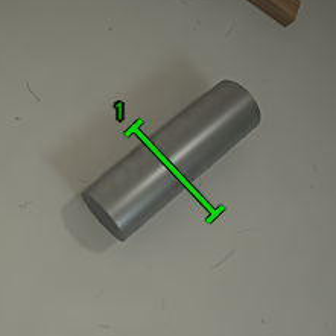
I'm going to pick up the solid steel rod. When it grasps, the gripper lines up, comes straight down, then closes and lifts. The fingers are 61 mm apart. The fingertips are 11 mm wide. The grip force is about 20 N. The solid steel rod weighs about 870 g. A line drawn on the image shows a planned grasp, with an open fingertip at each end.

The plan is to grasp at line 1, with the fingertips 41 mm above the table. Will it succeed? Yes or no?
No
